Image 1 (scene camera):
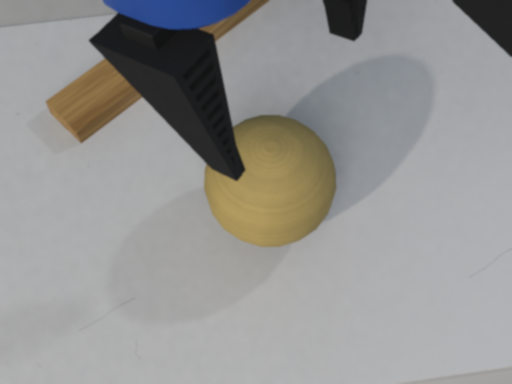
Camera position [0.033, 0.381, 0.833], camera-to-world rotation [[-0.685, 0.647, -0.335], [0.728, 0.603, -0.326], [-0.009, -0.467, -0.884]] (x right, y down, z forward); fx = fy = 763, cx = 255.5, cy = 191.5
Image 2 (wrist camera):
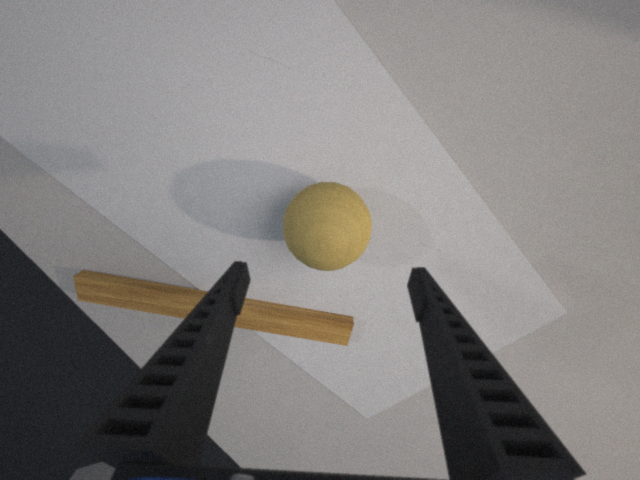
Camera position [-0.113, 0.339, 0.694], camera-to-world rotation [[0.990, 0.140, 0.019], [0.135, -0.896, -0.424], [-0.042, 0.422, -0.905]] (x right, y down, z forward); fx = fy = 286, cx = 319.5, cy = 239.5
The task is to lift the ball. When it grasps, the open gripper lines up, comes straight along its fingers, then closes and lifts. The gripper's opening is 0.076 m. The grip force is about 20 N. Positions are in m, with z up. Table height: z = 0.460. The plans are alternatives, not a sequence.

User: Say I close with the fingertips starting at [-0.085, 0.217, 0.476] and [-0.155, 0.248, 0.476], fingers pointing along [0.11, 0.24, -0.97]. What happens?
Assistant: A finger catches its edge, and pushes it aside.

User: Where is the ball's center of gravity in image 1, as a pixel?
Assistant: [270, 181]

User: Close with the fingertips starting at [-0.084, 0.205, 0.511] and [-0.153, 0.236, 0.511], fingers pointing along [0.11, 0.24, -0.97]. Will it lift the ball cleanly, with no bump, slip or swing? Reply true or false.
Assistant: false
